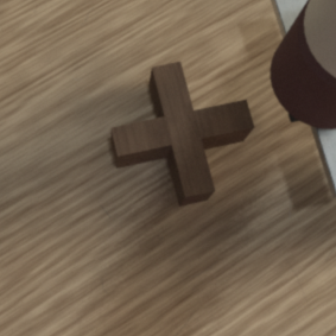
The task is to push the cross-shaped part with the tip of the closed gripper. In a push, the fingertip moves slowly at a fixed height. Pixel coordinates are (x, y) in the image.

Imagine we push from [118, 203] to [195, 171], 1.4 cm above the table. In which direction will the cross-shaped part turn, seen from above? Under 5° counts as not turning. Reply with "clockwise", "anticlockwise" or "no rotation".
anticlockwise
